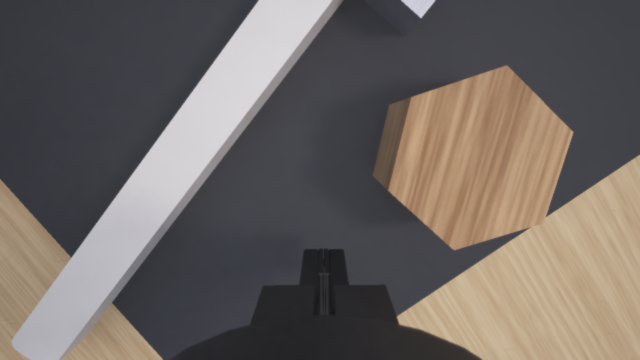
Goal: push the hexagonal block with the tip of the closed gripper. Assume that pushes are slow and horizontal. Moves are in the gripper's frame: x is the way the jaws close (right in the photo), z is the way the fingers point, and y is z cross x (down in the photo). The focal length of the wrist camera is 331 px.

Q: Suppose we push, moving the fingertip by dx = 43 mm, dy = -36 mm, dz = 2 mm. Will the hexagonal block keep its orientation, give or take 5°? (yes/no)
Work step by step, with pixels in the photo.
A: The push goes from (324, 268) to (420, 189).
In the photo, it goes mostly right.
The center of mass is at (457, 157).
The push's line passes through the center of mass.
Pushing right, through the center of mass, slides it with almost no turn.
Answer: yes
